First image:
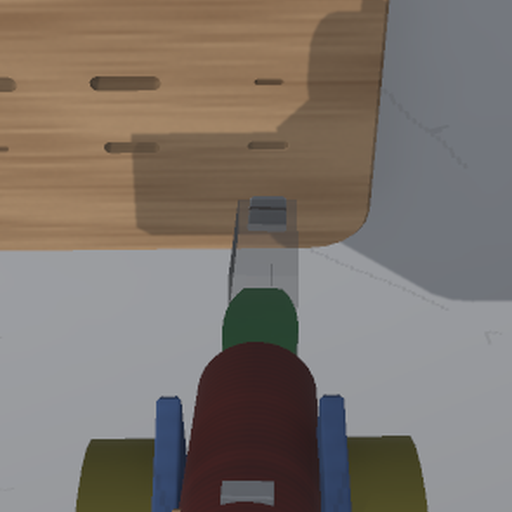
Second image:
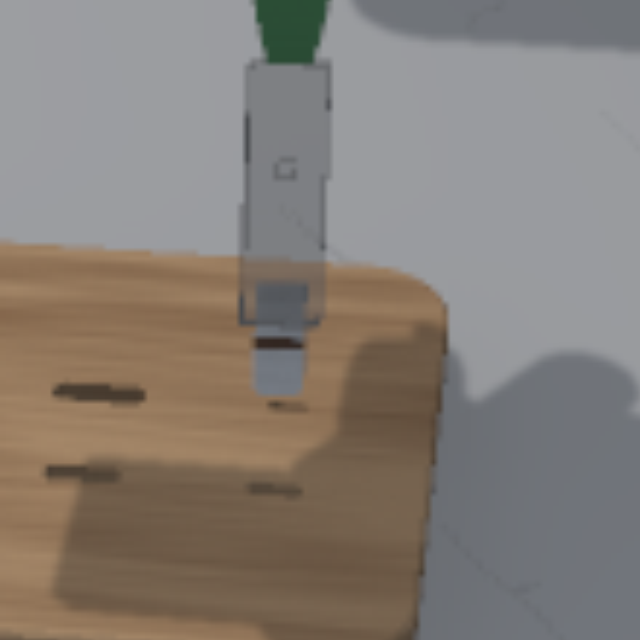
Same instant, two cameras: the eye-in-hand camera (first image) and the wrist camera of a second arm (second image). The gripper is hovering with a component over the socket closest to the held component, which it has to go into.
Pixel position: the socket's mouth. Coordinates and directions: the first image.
(268, 146)

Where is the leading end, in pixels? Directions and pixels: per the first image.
(268, 198)

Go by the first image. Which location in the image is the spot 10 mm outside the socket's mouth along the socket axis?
(270, 217)

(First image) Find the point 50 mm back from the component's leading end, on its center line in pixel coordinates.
(252, 468)

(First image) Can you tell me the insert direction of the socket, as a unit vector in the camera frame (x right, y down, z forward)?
[-0.01, -0.68, 0.73]

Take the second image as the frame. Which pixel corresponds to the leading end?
(277, 394)

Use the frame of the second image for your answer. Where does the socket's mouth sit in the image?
(275, 488)

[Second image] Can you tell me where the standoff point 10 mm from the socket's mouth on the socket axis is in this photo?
(279, 386)

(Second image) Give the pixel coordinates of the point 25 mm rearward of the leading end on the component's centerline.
(290, 47)

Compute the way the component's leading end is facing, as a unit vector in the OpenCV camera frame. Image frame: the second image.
[0.00, 0.94, 0.34]

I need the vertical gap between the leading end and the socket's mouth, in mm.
8 mm

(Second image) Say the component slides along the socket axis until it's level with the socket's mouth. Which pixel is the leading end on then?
(274, 479)

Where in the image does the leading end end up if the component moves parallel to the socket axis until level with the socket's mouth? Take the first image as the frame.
(267, 139)

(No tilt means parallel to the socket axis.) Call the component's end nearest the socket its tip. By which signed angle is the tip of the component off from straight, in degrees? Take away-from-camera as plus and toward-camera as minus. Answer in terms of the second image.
-30°

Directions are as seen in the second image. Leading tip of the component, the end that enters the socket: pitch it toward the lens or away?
Away

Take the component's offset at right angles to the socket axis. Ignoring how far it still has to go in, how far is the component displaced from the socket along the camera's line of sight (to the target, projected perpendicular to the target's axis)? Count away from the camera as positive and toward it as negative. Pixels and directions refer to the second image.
+1 mm

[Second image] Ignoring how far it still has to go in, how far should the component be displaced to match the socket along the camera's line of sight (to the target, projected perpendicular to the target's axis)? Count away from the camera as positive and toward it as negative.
-1 mm

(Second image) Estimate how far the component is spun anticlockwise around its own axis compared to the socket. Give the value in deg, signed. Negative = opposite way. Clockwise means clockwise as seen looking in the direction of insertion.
0

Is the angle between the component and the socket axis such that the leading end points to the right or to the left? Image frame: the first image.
right

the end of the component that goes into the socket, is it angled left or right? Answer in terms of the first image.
right

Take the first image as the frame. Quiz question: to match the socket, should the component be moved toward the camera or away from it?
Away from it

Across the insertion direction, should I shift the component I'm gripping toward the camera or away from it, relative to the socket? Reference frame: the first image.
I should shift it away from the camera.
